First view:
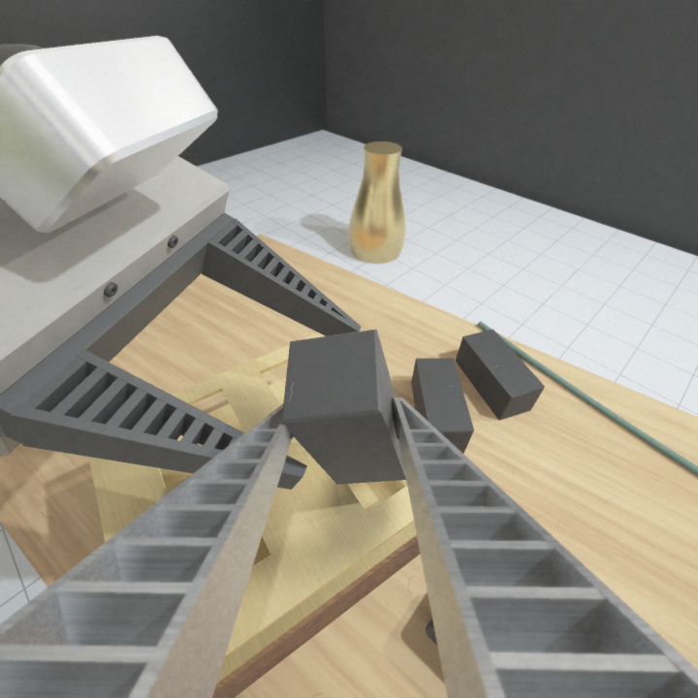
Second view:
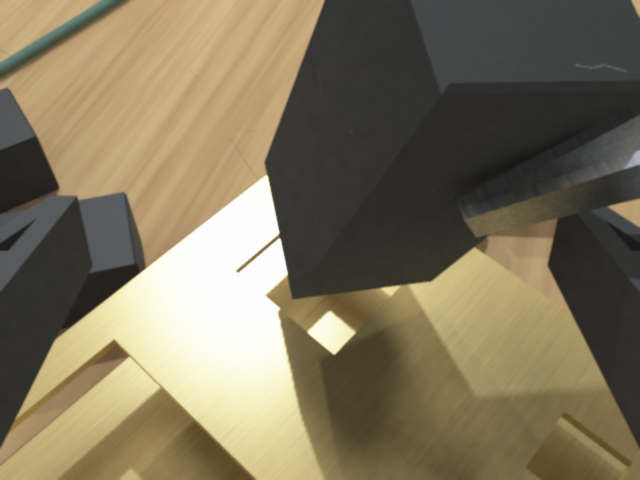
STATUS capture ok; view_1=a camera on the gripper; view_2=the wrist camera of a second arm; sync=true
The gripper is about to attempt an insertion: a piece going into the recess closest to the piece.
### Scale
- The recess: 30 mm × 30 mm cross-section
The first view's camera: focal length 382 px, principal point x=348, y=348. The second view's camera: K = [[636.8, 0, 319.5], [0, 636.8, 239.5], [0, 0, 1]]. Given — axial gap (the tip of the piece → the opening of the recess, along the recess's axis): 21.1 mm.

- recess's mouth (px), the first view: x=374, y=468
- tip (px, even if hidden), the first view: x=370, y=448
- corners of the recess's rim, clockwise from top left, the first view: x=331, y=459, x=381, y=430, x=419, y=477, x=366, y=512
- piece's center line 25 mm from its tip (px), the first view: x=358, y=425
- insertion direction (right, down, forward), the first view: [-0.01, 0.70, 0.71]
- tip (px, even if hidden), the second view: x=346, y=223
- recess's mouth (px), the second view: x=327, y=268
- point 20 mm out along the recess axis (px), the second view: x=333, y=216
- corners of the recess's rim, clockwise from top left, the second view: x=234, y=270, x=322, y=196, x=419, y=266, x=334, y=354
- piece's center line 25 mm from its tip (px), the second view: x=391, y=160
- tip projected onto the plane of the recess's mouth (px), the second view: x=338, y=278
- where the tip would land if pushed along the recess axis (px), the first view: x=368, y=471

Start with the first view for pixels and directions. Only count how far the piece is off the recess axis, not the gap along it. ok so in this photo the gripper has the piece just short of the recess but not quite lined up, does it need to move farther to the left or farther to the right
farther to the right

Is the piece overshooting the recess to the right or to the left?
left

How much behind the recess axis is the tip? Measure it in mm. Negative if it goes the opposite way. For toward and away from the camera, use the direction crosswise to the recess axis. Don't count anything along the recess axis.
-2.1

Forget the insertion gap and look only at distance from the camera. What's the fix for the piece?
Move it away from the camera.

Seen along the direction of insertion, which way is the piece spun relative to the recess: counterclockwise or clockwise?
It's spun clockwise.

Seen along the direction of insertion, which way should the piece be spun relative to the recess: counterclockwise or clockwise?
It should be spun counterclockwise.

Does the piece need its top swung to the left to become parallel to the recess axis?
no

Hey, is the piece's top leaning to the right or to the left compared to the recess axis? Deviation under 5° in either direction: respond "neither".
left

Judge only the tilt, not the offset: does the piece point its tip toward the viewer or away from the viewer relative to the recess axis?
away

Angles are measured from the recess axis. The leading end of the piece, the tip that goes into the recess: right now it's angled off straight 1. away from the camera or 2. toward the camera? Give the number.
1

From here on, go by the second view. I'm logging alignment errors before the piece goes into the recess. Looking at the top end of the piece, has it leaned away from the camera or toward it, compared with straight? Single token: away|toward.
toward

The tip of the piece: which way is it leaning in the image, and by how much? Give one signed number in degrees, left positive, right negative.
14°

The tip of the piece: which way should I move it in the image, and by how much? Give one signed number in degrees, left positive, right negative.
-14°
